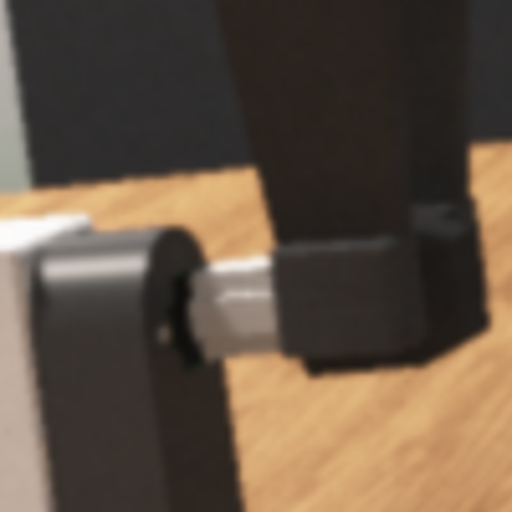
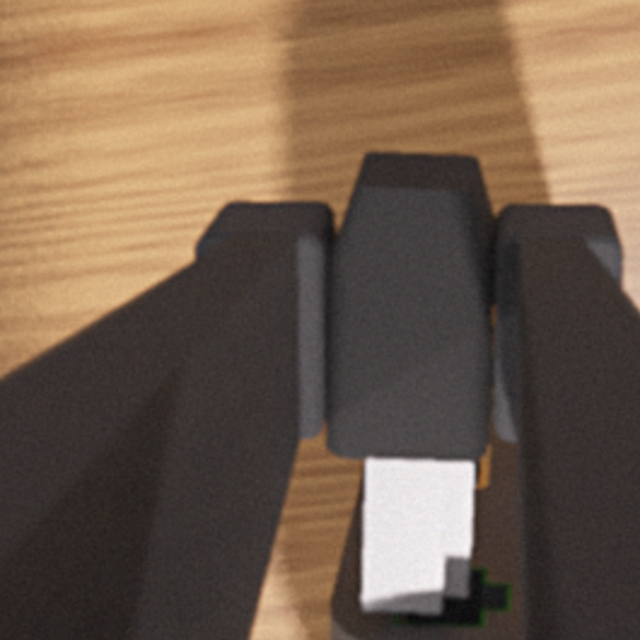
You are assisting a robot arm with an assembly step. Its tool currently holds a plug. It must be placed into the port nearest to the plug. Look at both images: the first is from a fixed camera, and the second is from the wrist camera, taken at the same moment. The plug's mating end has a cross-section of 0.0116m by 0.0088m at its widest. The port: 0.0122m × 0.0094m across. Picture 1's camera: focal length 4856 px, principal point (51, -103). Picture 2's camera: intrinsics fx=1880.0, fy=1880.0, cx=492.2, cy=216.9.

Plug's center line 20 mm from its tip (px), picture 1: (344, 298)
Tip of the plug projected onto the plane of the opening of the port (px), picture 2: (405, 597)
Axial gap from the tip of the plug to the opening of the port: 1 mm
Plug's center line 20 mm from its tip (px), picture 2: (412, 370)
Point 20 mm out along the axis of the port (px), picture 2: (445, 380)
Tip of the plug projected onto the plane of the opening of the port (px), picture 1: (198, 312)

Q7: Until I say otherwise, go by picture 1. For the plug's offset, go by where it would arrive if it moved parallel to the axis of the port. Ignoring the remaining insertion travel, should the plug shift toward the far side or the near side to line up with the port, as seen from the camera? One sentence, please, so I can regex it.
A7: It should shift toward the near side.

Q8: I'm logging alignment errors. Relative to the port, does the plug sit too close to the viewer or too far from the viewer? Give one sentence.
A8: It sits too far from the viewer.
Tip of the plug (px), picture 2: (405, 583)
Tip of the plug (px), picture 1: (206, 312)
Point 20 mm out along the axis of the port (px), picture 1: (329, 311)

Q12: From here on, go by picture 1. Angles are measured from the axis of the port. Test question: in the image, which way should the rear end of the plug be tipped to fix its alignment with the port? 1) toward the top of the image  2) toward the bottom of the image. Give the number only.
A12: 2

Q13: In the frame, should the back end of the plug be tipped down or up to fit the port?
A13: down
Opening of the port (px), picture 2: (442, 595)
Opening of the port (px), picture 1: (188, 321)

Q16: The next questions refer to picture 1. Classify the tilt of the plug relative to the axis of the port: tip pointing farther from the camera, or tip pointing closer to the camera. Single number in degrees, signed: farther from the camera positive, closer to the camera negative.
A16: 2

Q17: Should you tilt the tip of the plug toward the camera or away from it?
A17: toward

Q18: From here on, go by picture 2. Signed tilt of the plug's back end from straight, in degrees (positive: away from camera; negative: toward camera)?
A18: -2°

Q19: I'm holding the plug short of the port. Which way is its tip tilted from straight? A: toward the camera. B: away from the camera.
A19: B

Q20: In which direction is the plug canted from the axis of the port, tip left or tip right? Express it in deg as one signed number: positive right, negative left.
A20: -1
